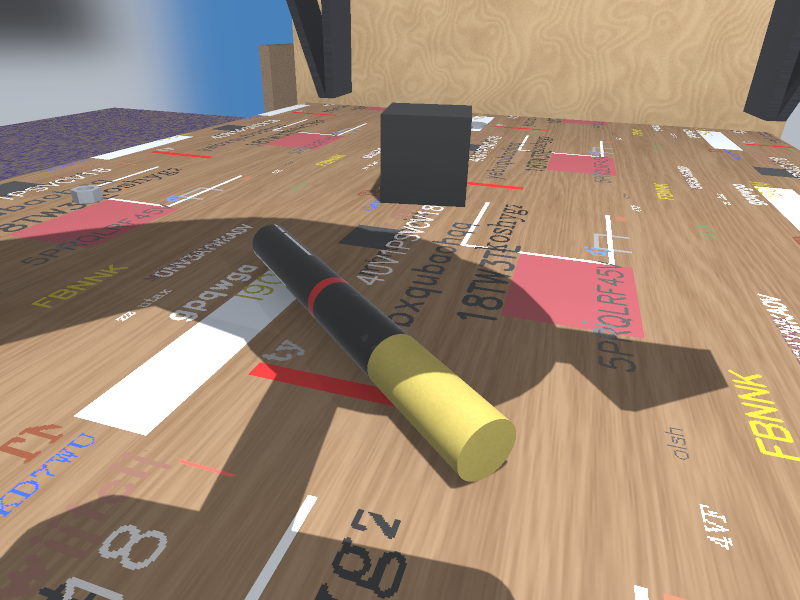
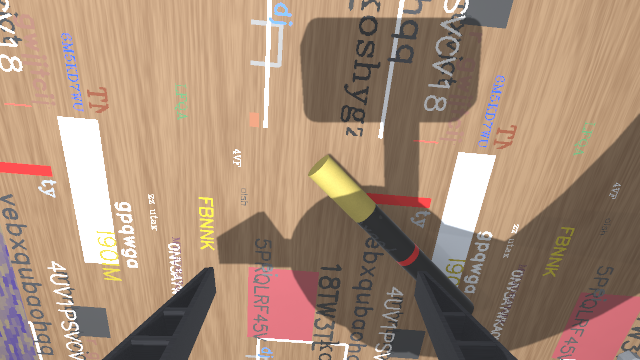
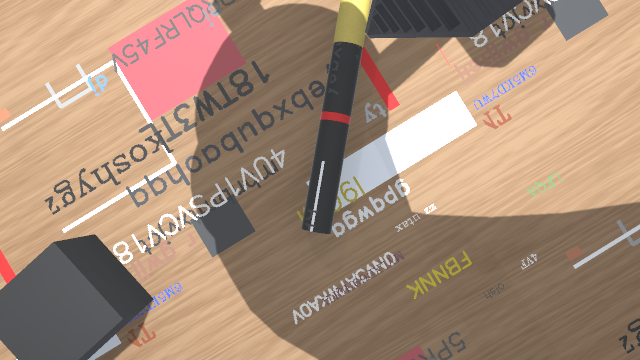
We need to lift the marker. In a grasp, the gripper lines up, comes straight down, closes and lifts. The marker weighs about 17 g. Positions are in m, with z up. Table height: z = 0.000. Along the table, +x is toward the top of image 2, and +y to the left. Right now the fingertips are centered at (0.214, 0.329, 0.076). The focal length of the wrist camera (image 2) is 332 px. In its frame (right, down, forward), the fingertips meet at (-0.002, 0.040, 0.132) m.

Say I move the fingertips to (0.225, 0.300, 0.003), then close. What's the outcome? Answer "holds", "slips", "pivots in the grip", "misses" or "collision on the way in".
holds

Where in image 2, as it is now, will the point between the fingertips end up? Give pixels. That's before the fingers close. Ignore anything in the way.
(364, 186)
